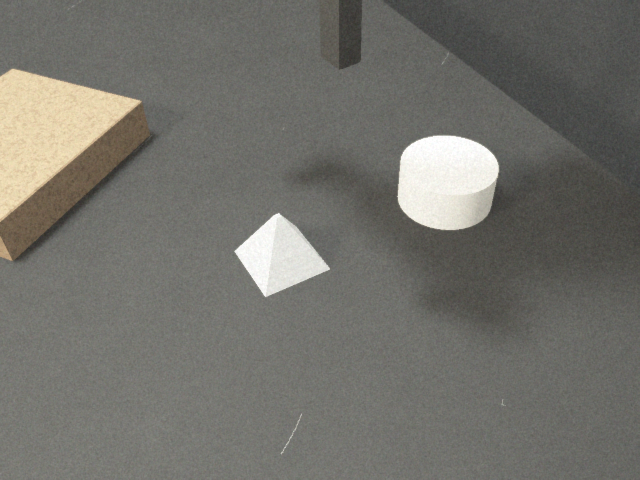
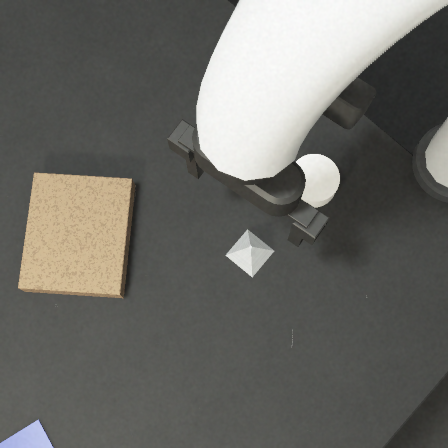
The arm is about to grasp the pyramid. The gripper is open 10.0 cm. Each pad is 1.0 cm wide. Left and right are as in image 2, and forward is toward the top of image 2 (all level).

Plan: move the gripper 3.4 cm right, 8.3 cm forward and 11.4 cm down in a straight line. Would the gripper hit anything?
Yes.
